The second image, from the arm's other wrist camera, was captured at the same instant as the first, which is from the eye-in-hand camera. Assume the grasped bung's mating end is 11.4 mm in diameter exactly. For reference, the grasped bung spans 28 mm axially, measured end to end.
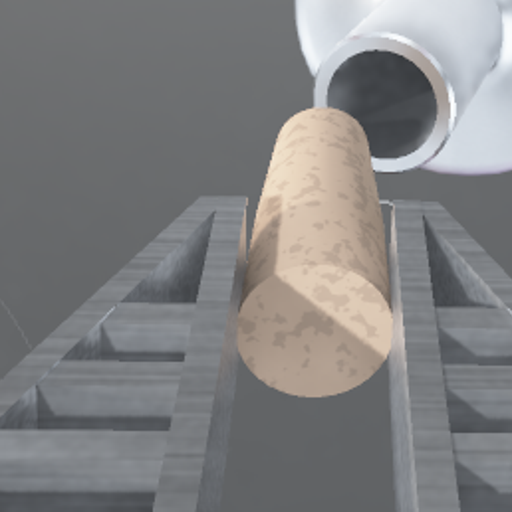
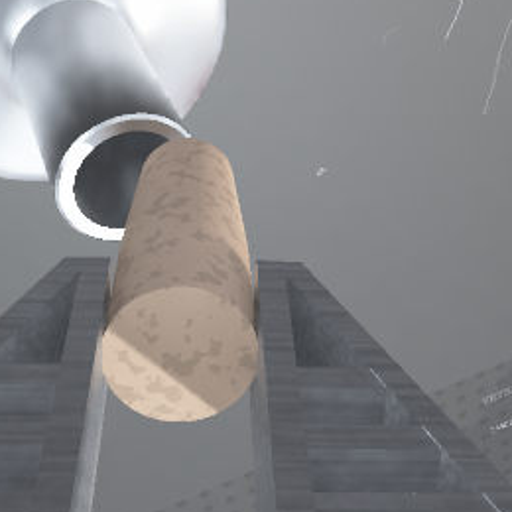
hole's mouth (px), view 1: (381, 105)
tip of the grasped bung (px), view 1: (322, 148)
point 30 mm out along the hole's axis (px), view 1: (277, 231)
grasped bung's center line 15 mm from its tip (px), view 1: (318, 232)
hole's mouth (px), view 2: (129, 180)
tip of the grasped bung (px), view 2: (186, 180)
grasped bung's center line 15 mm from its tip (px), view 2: (183, 260)
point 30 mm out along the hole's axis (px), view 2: (219, 379)
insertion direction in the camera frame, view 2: [-0.35, -0.39, 0.85]
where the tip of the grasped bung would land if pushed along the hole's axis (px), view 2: (170, 149)
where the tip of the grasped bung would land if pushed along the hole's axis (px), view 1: (340, 127)
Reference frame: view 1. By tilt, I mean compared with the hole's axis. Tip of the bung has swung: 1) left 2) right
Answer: 1
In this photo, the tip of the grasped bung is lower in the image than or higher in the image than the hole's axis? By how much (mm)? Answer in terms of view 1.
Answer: 2.9 mm lower
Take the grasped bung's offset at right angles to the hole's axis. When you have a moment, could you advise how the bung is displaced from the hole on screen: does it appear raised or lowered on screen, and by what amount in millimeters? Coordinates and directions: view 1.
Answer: Lowered, 2.9 mm
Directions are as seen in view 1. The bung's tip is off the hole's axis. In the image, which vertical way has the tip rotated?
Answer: Up
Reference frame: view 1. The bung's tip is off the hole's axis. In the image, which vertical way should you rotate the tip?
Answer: Down
